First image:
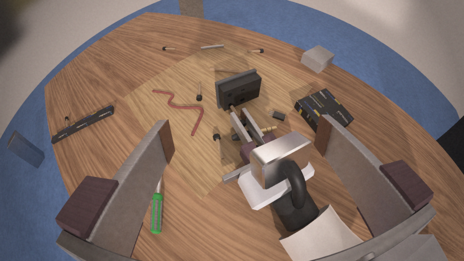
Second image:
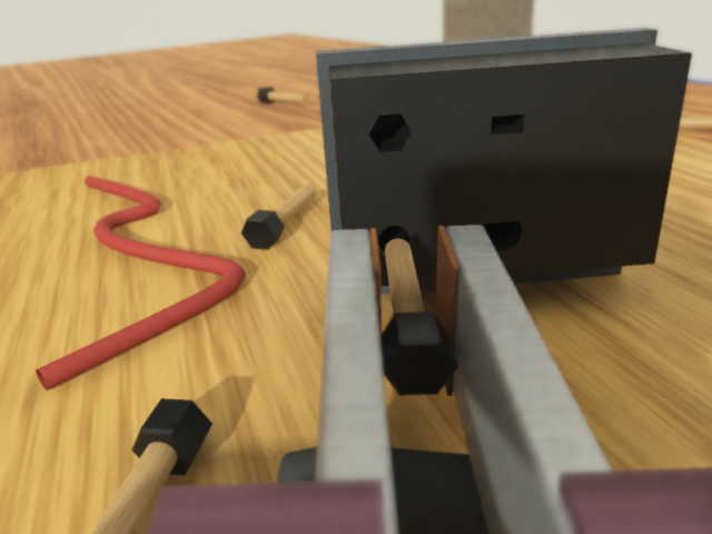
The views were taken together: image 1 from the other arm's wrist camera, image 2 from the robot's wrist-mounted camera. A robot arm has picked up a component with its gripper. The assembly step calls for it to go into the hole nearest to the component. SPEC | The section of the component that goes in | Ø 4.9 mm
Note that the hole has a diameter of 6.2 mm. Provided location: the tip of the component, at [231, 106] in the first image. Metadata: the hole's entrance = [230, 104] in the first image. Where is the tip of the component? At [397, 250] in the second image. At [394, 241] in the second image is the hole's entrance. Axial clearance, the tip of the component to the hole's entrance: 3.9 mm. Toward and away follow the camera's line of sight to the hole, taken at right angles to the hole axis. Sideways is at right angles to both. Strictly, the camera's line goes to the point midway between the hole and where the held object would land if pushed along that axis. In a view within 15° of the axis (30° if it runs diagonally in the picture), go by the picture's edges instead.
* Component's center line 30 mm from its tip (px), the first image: [241, 121]
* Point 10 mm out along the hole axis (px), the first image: [233, 109]
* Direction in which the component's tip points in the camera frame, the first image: [-0.45, -0.75, 0.48]
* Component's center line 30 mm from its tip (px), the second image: [413, 337]
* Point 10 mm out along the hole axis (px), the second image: [400, 263]
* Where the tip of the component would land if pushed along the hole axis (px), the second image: [395, 242]
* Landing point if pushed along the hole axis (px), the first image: [230, 104]
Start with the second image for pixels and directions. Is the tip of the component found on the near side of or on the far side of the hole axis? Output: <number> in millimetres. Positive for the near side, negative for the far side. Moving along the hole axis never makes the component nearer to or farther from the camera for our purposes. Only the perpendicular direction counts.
-0.2
